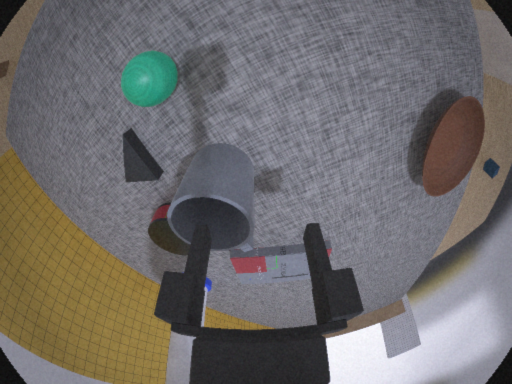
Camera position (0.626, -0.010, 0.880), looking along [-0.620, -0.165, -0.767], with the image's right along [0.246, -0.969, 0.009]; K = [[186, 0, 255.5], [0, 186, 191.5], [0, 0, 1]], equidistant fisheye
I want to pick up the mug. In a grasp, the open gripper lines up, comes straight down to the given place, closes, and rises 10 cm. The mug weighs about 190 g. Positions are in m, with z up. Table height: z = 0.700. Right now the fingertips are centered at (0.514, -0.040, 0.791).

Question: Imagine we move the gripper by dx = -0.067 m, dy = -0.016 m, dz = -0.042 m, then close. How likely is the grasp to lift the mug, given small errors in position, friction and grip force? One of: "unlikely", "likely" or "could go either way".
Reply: unlikely
